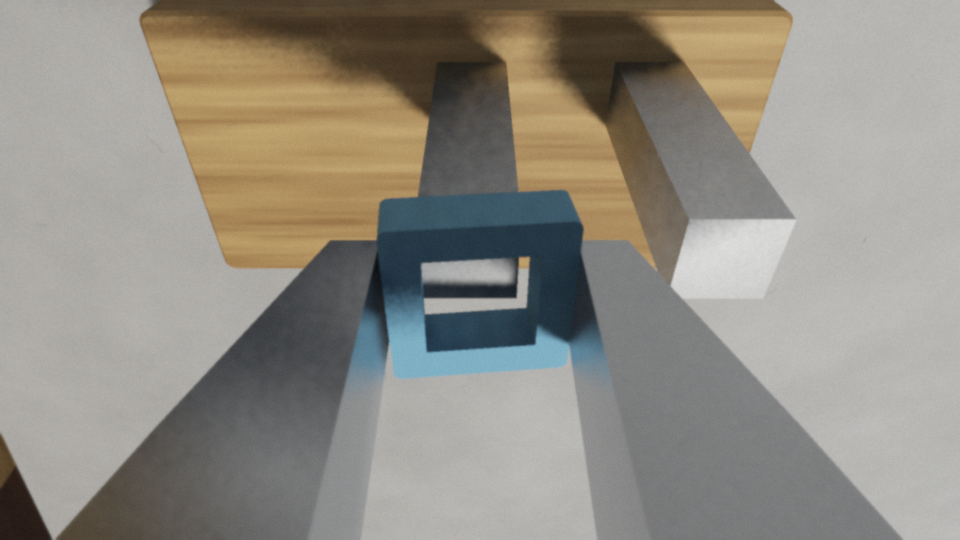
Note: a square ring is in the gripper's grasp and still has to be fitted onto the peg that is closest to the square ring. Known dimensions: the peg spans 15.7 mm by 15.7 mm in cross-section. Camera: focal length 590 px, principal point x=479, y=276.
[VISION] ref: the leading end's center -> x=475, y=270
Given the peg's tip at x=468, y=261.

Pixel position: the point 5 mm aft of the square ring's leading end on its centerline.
x=478, y=290

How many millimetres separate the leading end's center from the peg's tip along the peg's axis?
2.9 mm

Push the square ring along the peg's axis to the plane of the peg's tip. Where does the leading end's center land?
x=475, y=258

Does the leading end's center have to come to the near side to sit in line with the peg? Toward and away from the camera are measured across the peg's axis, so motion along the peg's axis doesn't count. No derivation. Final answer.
No

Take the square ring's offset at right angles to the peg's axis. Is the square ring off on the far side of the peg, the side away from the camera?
No

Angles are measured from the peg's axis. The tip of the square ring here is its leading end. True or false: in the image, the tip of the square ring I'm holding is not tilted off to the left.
False

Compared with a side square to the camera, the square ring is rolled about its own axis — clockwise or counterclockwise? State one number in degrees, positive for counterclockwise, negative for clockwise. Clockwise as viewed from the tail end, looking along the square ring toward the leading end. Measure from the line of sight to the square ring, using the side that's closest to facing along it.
-7

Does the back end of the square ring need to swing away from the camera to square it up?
Yes

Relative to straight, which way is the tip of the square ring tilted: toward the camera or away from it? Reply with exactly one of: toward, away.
away
